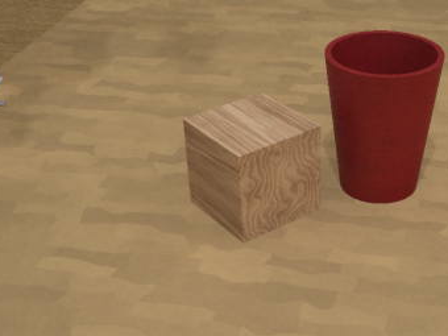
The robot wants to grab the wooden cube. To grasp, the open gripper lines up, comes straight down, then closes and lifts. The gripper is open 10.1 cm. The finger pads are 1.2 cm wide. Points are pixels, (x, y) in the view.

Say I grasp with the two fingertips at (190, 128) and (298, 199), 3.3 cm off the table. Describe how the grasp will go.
It's held firmly, and lifts cleanly.
